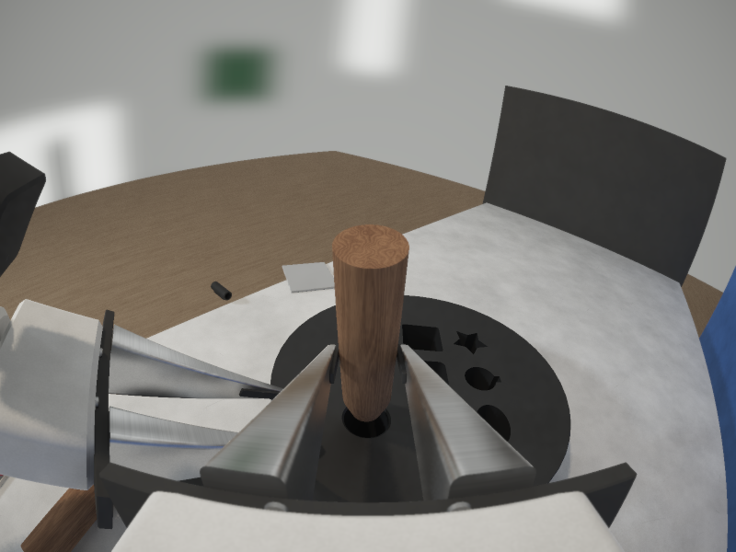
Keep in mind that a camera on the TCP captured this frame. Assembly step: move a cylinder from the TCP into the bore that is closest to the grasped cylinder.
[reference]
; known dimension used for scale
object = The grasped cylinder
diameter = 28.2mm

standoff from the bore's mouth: 7 mm
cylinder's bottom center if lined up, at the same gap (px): (367, 411)
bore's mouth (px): (366, 418)
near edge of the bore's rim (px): (363, 436)
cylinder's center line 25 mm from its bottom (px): (367, 387)
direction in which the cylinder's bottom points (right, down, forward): [-0.02, 0.77, 0.64]
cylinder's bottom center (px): (366, 408)
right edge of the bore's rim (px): (389, 421)
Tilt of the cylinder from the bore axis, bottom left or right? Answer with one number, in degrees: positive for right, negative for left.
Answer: 4
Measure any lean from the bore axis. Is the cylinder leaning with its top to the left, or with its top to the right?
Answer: Top to the left
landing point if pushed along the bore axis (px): (365, 415)
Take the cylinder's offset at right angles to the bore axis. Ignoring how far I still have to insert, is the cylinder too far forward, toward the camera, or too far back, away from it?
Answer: It's too far back.
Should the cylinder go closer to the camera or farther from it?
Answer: Closer
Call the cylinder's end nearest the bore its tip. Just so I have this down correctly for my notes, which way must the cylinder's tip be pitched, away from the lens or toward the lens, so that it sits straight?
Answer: Toward
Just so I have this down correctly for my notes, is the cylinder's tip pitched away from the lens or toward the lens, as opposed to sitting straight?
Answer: Away
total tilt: 12 degrees
